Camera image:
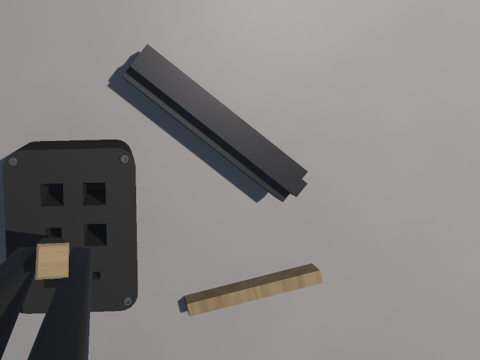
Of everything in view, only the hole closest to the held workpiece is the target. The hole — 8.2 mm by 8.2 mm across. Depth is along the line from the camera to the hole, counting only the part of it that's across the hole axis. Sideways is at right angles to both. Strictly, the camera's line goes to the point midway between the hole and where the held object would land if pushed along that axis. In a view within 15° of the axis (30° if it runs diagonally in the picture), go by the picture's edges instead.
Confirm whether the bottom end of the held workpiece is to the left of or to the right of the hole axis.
right

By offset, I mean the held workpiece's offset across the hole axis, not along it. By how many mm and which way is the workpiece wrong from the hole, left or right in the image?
0.8 mm right

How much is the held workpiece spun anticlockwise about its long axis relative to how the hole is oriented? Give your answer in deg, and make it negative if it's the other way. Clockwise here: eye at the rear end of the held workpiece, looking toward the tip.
-2

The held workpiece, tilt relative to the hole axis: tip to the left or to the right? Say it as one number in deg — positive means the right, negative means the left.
-1

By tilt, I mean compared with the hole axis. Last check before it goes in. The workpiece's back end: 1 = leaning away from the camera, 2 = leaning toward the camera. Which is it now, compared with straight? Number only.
2
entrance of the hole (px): (53, 236)
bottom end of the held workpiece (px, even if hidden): (50, 246)
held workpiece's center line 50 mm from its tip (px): (51, 252)
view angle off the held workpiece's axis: 2 degrees
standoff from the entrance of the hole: 10.9 mm
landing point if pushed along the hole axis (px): (55, 236)
